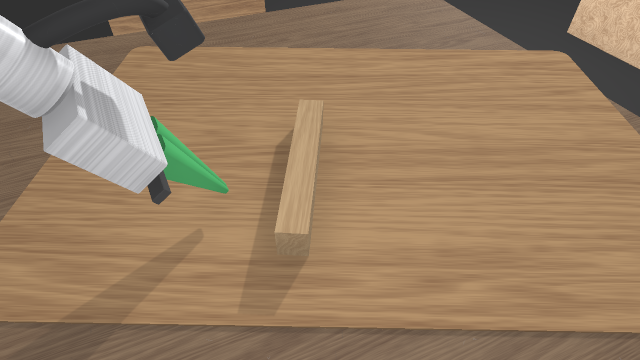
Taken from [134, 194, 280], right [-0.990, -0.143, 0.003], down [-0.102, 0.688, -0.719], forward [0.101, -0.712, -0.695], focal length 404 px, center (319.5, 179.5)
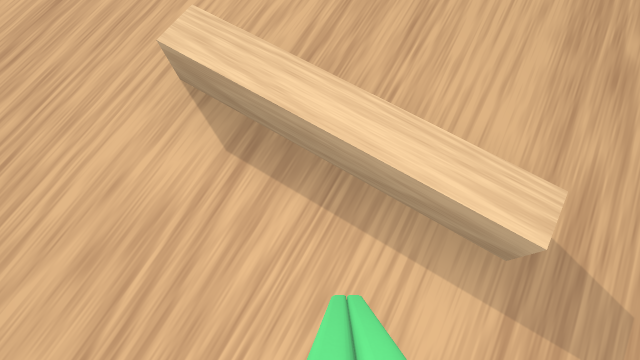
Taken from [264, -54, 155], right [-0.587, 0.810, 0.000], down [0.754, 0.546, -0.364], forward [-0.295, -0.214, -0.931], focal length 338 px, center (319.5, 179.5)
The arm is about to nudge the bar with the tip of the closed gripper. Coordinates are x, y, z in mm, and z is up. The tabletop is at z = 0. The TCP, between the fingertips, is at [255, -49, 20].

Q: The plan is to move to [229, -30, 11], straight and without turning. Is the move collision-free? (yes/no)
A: yes

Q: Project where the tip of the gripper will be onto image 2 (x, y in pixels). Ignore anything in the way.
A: [416, 274]

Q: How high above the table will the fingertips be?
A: 11 mm

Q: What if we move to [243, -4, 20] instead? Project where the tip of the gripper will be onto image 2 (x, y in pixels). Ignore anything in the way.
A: [465, 348]
